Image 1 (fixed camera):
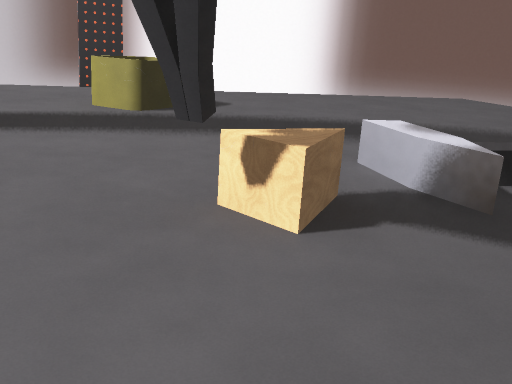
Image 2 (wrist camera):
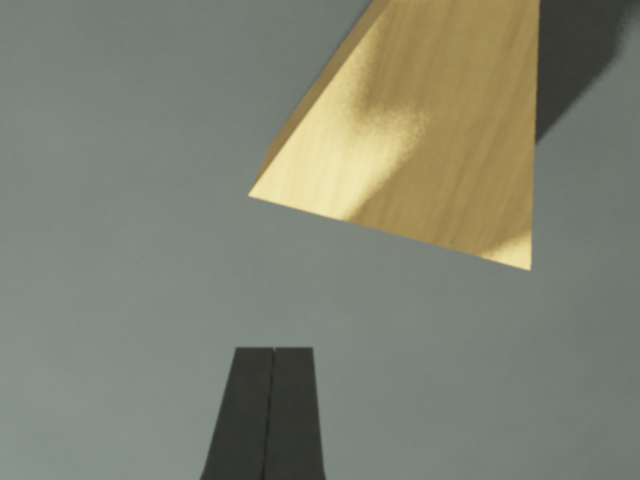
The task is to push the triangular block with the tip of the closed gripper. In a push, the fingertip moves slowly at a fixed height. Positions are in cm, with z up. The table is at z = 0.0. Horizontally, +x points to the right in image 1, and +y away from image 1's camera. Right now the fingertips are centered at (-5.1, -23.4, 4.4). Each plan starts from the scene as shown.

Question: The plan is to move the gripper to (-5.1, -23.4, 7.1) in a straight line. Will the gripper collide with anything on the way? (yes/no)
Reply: no

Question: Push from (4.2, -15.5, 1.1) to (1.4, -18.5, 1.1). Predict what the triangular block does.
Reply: It slides along with almost no turn.

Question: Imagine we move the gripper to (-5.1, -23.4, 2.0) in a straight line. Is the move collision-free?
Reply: Yes

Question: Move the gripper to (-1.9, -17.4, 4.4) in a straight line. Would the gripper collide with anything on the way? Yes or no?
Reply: No
